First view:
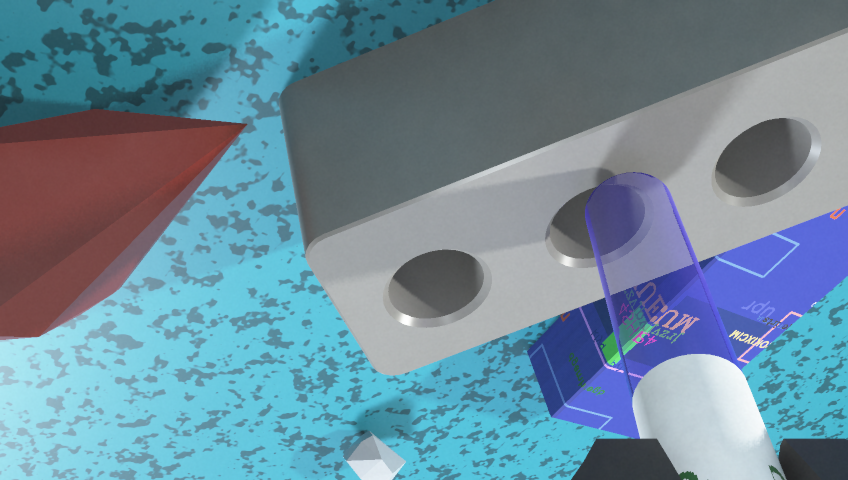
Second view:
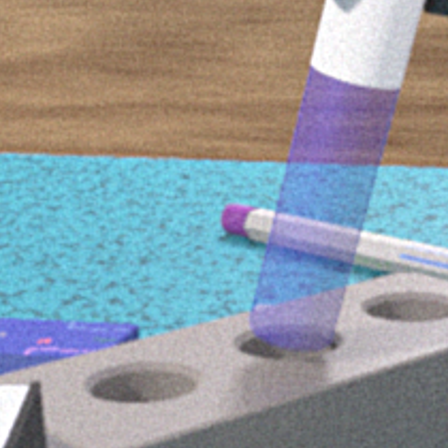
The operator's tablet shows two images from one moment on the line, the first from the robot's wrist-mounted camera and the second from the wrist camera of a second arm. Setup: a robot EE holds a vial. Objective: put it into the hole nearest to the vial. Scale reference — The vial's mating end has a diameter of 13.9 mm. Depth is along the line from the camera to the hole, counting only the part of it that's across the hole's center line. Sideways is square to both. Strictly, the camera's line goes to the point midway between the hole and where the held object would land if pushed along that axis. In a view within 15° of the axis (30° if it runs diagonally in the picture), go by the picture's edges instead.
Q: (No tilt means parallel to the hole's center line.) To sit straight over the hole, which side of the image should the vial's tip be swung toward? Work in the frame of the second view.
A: Right
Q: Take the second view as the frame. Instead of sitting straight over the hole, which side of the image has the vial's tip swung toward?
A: Left
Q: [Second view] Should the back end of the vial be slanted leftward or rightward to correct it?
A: It should be slanted leftward.
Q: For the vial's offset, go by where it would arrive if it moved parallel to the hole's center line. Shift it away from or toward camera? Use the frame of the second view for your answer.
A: Away
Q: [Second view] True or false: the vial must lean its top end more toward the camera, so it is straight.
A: False
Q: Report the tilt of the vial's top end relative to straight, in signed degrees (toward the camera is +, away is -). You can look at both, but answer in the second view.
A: +6°
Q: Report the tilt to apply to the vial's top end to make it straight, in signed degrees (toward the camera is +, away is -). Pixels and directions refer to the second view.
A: -6°
